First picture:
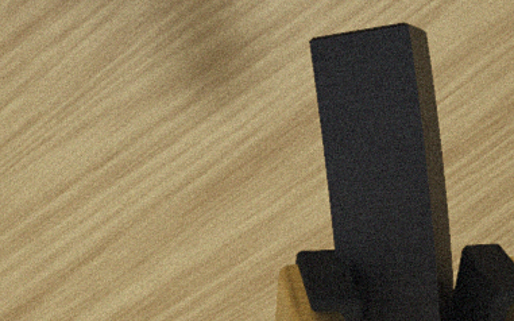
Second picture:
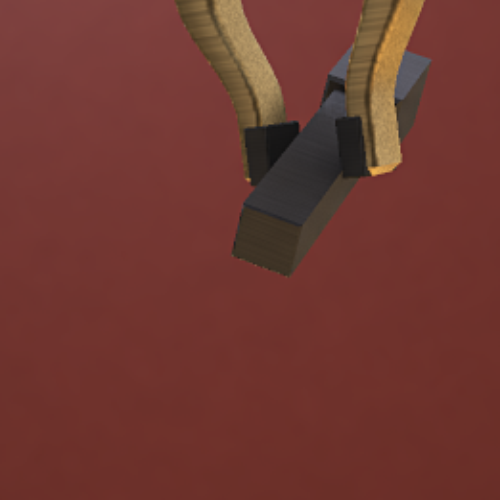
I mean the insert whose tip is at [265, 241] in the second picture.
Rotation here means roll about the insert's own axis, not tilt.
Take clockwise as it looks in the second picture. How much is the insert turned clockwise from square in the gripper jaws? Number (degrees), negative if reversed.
+30
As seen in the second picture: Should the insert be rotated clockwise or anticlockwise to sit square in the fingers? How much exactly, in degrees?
30° anticlockwise
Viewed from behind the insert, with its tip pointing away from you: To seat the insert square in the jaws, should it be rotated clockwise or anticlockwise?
clockwise
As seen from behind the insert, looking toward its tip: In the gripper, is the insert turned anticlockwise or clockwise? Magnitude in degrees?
30° anticlockwise
